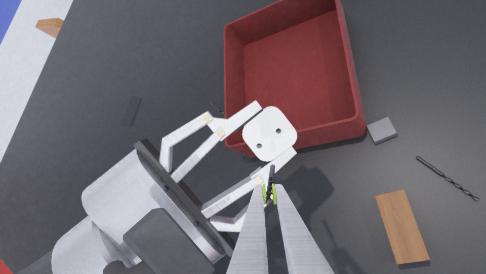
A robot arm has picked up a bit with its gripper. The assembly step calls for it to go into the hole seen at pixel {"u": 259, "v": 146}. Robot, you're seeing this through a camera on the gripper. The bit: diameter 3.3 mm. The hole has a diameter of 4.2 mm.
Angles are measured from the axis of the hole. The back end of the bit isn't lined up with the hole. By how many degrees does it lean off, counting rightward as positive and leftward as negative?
-5°
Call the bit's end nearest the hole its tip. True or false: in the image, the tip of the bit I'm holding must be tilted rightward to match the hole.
False
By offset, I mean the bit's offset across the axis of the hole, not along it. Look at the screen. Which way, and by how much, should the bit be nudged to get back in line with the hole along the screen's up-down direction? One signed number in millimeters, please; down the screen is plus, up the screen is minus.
-9.2 mm
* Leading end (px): (272, 166)
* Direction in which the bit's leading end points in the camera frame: [0.12, -0.18, 0.98]
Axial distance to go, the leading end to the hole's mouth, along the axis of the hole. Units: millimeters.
Unclear when looking along the axis: about 6 to 28 mm. A side view would settle it.
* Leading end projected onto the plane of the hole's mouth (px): (271, 158)
